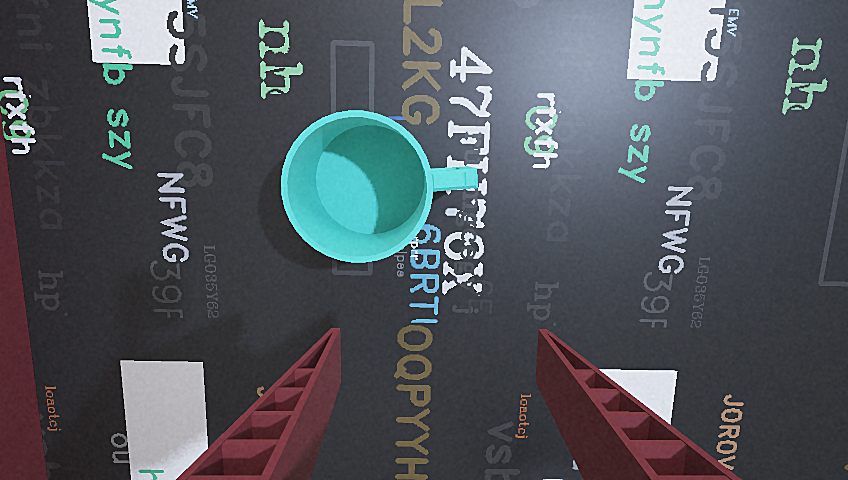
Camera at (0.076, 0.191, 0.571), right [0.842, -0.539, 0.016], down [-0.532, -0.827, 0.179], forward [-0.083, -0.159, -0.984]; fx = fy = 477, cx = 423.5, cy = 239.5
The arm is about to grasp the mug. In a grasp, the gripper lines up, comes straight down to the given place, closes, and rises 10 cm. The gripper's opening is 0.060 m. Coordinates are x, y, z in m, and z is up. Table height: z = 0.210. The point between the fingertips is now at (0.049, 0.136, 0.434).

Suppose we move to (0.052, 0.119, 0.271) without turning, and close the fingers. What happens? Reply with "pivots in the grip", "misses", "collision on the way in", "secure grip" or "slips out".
misses

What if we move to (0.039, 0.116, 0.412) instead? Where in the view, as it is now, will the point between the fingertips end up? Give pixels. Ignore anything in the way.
(440, 387)

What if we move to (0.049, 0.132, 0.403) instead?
(439, 328)

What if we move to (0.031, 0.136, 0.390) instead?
(394, 333)

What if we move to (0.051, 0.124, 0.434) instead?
(464, 380)

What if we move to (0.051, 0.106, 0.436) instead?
(496, 432)

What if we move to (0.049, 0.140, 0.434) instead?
(432, 344)
